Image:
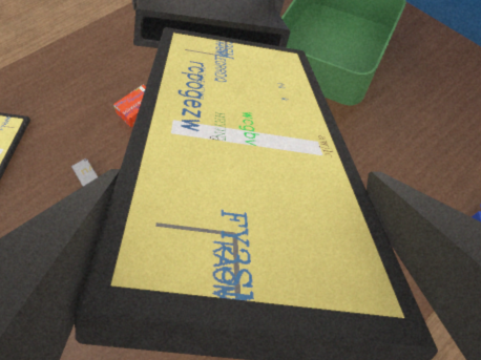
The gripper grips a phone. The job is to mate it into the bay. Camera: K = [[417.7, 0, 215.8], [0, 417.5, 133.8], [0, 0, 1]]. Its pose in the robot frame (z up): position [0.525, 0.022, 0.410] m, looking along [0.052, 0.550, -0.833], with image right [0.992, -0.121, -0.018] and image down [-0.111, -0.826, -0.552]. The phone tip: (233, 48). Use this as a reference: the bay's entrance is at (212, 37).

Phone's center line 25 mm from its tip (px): (236, 76)
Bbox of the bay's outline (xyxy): [141, 17, 282, 56]
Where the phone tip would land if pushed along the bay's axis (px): (230, 40)
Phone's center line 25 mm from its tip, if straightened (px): (243, 77)
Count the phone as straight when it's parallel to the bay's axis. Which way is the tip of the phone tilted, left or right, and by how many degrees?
Right, 6 degrees
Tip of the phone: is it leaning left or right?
Right.
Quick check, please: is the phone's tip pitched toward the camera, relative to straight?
No
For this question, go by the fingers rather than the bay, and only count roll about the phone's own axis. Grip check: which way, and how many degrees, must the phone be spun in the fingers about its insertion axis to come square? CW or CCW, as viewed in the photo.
CCW 9°
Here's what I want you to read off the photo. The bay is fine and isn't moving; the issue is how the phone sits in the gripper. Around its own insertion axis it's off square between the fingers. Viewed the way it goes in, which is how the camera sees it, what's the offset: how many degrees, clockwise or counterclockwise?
9 degrees clockwise
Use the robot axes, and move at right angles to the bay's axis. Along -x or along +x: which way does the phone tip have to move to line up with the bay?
-x
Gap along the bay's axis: 8.1 mm
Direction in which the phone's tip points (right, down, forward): [0.00, -0.55, 0.83]
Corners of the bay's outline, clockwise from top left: (143, 17), (282, 35), (276, 56), (141, 39)
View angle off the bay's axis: 22 deg
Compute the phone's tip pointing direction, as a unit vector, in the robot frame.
[0.11, 0.92, -0.39]
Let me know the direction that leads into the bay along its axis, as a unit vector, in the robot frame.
[0.00, 0.93, -0.36]
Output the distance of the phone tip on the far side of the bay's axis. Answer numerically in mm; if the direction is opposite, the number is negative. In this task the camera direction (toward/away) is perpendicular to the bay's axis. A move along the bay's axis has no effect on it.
3.8
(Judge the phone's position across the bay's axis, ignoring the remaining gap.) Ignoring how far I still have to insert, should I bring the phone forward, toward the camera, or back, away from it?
I should bring it forward.
